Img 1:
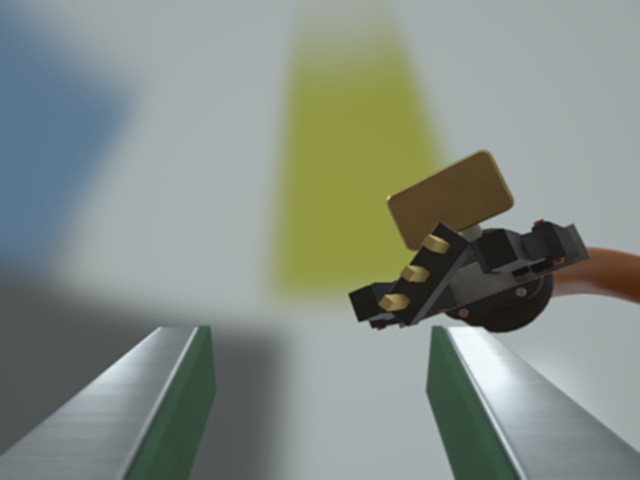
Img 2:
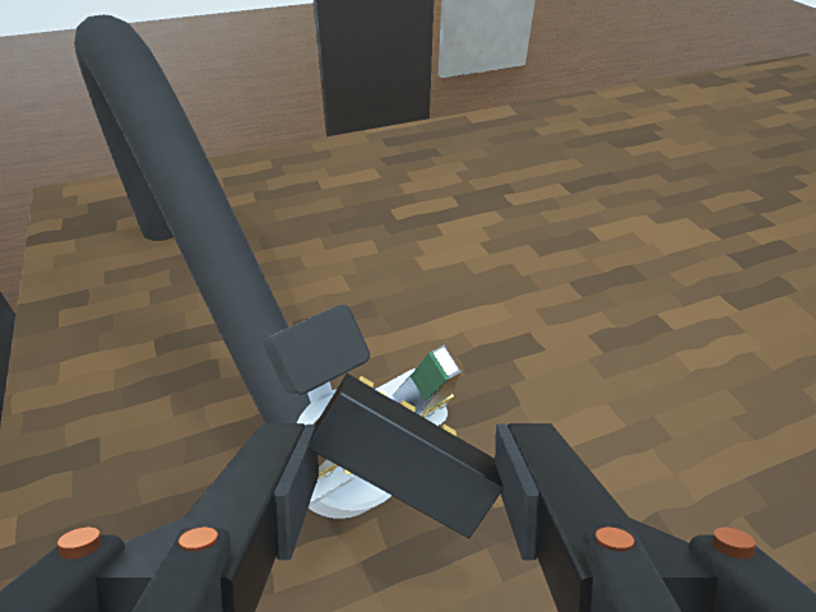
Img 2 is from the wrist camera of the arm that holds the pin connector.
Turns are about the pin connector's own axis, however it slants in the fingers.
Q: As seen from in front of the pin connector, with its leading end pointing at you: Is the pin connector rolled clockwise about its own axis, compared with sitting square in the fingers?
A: no
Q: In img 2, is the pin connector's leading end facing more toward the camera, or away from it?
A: away
